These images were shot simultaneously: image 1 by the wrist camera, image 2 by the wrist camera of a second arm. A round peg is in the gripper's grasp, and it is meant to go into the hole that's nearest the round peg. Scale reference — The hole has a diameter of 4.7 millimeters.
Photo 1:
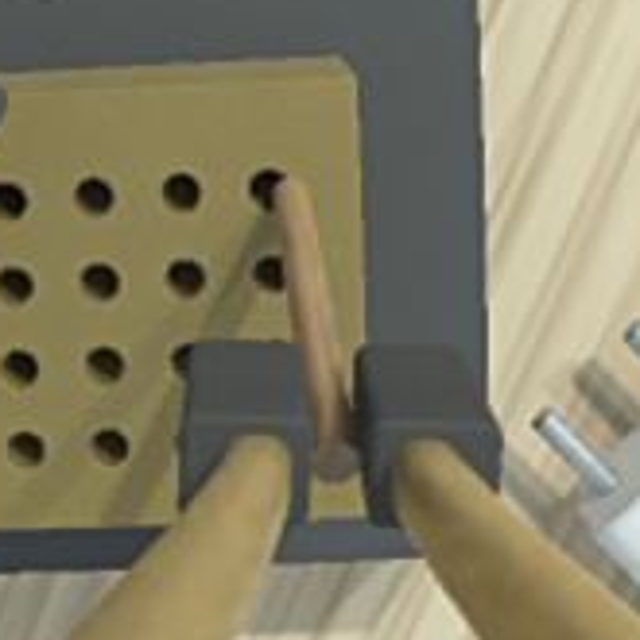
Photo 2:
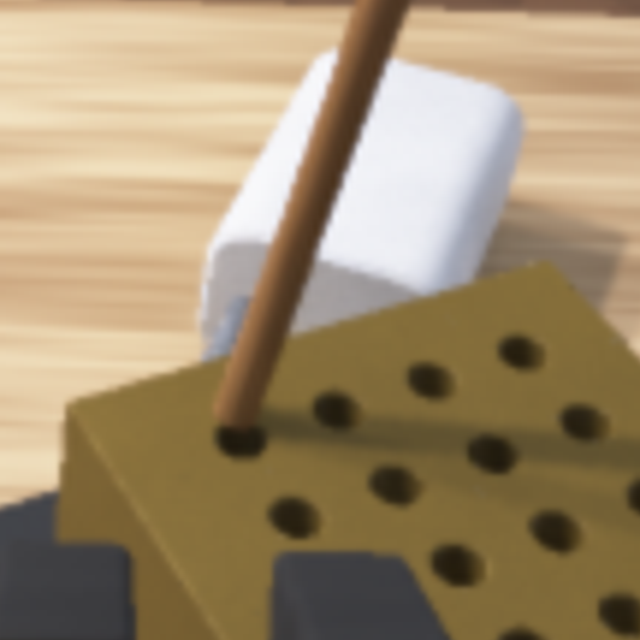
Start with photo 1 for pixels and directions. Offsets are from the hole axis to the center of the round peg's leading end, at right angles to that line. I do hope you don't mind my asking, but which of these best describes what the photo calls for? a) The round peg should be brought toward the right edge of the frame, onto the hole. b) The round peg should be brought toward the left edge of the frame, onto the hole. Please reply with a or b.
b
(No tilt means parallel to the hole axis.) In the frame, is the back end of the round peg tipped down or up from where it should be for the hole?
down
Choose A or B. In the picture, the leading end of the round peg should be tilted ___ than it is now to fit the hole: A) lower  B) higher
A
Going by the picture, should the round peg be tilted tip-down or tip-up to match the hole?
tip-down
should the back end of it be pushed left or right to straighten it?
left
